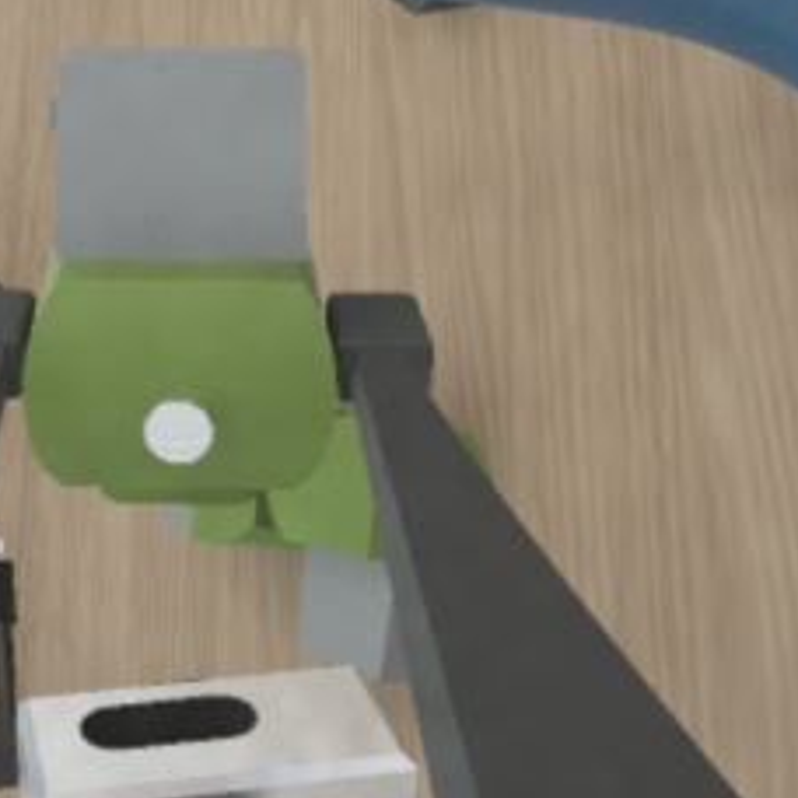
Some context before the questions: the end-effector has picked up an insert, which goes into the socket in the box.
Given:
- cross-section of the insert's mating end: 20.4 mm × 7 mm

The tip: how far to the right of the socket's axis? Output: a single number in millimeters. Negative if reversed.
1.0
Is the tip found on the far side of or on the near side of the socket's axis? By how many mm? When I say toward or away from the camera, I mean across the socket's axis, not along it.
4.9 mm to the far side
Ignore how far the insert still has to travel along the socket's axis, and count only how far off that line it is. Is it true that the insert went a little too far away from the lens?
Yes
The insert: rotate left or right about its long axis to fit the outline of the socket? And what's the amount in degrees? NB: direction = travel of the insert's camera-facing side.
12° right
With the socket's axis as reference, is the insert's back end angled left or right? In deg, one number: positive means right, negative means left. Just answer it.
0
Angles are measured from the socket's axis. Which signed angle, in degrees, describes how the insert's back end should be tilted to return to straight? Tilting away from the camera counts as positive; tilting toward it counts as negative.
+3°
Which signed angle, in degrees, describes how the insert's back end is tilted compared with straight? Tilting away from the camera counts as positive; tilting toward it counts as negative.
-3°
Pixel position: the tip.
(179, 491)
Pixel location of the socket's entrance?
(169, 721)
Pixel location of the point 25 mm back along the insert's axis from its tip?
(180, 304)
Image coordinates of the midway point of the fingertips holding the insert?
(180, 319)
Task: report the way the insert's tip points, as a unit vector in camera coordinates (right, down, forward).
[0.00, 0.93, 0.37]
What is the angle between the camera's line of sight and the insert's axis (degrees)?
61
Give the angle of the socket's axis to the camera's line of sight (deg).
55
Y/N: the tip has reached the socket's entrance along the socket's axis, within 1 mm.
no
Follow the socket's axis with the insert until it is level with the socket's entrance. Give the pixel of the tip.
(177, 699)
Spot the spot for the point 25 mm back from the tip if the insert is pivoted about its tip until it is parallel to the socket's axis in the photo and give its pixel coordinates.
(181, 300)
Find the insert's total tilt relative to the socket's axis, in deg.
3
